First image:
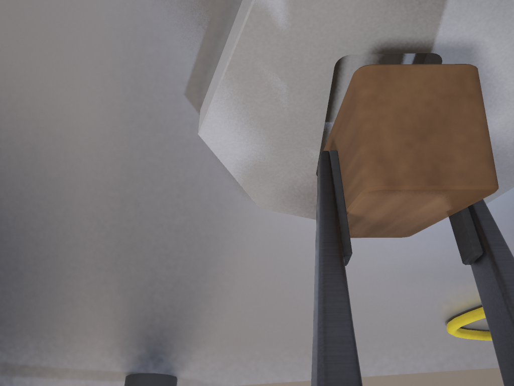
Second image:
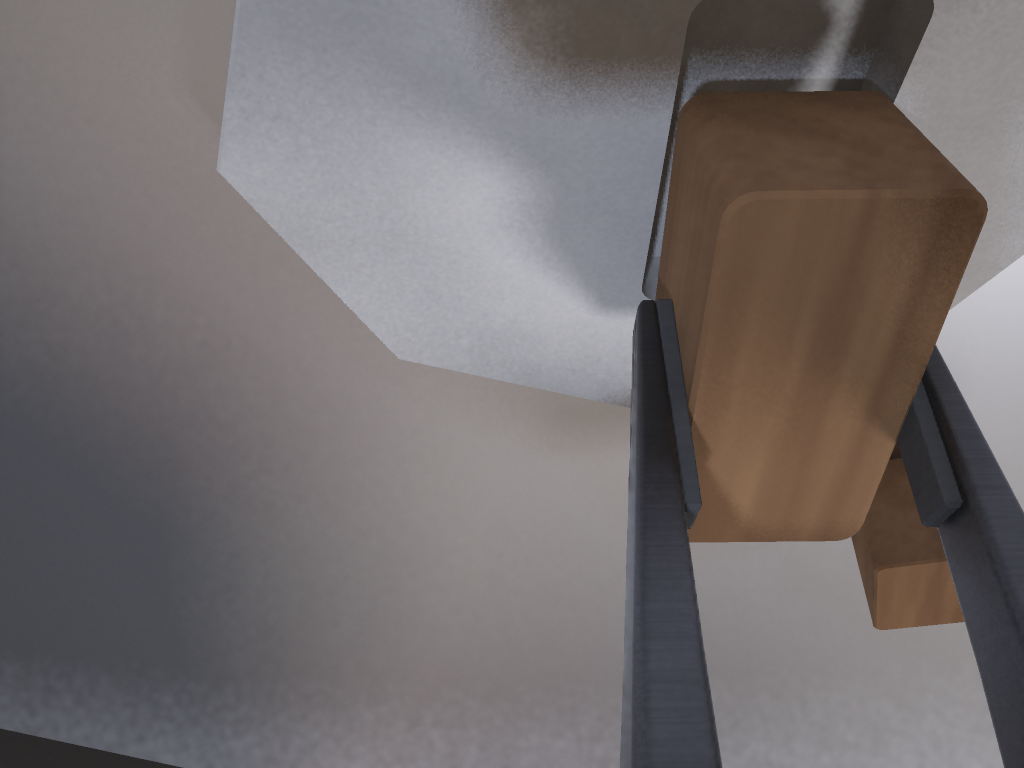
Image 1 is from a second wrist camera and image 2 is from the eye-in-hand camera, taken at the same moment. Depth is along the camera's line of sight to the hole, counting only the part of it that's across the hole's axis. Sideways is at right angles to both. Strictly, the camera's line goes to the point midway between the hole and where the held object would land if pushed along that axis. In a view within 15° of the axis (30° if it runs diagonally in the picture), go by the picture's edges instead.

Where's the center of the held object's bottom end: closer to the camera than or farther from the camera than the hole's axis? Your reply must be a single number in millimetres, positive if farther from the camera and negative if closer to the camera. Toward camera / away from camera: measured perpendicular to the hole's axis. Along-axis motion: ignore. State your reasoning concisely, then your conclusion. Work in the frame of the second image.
The second image: leading end at [750, 274], hole at [761, 175]
The first image: leading end at [383, 119], hole at [369, 127]
Let g be the gap along the axis, d the offset away from the second image's camera, and s the offset to the right in the second image
s ≈ -4.0 mm
In the second image it looks 11.6 mm out along the axis: 0.71 g + 0.71 d + 0.02 s = 11.6
In the first image it looks -1.0 mm out along the axis: 0.76 g - 0.65 d + 0.02 s = -1.0
Solving: g = 6.9 mm, d = 9.5 mm
Answer: 9.5
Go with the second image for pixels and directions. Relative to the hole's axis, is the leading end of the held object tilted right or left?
Left
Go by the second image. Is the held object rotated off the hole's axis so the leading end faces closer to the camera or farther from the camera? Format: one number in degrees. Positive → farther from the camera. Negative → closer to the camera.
16
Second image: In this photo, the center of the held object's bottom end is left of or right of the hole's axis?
Left
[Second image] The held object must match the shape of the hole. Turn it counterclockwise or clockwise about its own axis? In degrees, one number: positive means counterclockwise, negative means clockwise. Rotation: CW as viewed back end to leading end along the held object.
1
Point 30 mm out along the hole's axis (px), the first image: [388, 223]
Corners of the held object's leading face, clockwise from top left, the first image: [358, 64], [479, 63], [399, 155], [322, 155]
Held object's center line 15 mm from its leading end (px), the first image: [389, 178]
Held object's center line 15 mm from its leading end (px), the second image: [780, 344]
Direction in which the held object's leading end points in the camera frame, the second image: [-0.01, -0.64, 0.77]
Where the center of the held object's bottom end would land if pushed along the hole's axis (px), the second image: [741, 234]
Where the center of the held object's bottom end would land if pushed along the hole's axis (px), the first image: [378, 99]
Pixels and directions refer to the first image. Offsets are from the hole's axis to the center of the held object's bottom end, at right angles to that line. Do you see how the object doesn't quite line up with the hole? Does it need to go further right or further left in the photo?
It needs to go further left.
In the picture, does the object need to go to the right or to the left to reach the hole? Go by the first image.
It needs to go to the left.
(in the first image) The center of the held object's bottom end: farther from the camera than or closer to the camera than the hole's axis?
Closer
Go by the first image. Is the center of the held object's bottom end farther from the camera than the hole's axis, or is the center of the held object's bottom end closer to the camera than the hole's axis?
Closer
